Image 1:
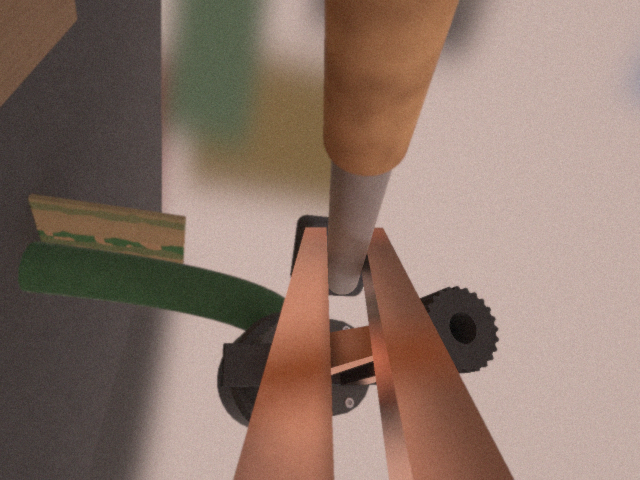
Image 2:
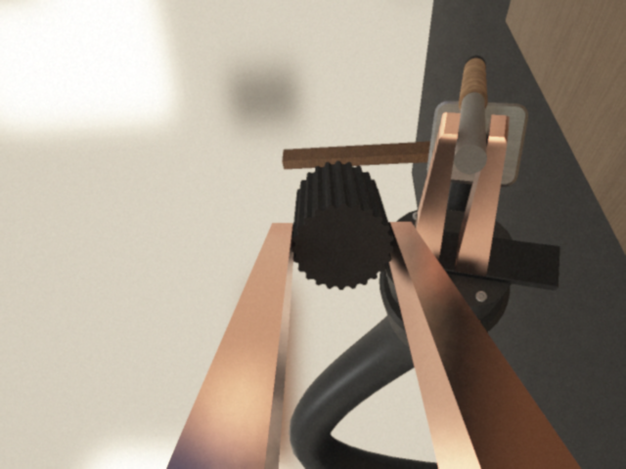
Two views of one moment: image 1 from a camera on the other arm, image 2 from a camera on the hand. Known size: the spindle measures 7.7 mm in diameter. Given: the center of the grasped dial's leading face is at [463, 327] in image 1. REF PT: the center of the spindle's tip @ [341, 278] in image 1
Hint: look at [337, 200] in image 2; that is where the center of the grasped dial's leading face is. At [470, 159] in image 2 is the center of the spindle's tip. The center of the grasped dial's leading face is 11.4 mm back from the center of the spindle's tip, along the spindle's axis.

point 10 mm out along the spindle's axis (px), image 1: [340, 289]
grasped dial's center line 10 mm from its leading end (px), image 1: [440, 333]
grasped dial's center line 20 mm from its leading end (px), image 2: [341, 240]
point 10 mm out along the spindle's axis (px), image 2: [469, 175]
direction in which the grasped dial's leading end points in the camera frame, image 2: [0.01, -0.51, 0.86]
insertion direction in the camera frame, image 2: [0.32, -0.51, 0.80]
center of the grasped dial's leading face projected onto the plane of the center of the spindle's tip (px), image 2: [348, 182]
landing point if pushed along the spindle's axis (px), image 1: [478, 319]

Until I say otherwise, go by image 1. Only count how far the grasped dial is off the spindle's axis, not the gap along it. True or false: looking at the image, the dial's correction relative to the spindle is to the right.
False

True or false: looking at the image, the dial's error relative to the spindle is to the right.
True

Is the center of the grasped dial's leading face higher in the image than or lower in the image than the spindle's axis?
lower

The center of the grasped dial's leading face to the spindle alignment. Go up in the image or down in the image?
up

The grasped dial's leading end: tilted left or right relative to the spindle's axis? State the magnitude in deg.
right, 18°

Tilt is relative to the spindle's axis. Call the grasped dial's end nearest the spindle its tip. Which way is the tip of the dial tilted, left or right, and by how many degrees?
Right, 18 degrees
